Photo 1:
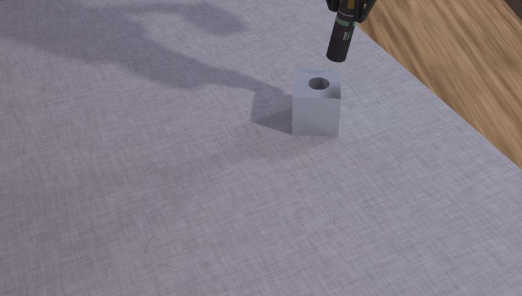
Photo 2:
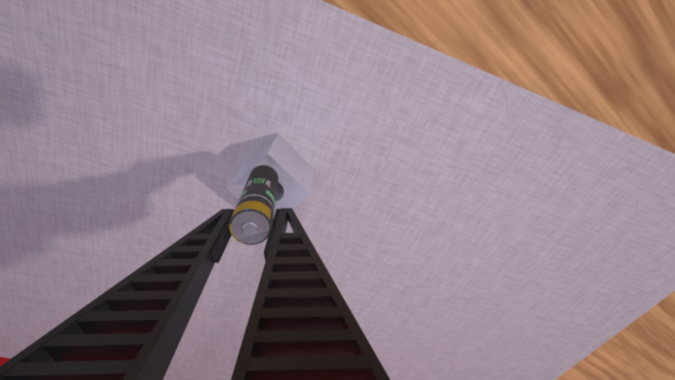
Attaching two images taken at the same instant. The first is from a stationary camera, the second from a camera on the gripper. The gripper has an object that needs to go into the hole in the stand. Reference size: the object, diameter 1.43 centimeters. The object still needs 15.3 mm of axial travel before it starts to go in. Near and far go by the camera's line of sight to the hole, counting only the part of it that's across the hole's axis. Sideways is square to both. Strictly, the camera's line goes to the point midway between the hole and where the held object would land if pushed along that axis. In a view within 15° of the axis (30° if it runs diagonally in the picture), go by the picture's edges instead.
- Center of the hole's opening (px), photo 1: (318, 83)
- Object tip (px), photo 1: (335, 57)
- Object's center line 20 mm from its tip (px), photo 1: (342, 33)
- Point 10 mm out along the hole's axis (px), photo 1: (319, 72)
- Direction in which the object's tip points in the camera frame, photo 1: [-0.15, 0.74, 0.65]
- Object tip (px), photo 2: (264, 178)
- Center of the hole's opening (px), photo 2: (270, 190)
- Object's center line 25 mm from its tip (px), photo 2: (258, 198)
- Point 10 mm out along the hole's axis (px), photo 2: (267, 199)
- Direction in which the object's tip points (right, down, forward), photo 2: [-0.14, -0.37, 0.92]
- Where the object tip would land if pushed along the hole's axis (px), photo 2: (269, 165)
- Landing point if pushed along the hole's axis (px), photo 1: (334, 74)
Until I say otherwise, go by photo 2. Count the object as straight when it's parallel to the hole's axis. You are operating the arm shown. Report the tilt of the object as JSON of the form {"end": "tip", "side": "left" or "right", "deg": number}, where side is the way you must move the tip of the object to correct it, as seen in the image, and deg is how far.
{"end": "tip", "side": "right", "deg": 3}
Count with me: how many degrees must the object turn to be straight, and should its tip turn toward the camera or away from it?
10 degrees, toward the camera.
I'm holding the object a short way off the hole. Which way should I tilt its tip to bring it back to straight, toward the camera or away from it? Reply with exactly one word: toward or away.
toward
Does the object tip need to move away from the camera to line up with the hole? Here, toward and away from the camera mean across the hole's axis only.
Yes
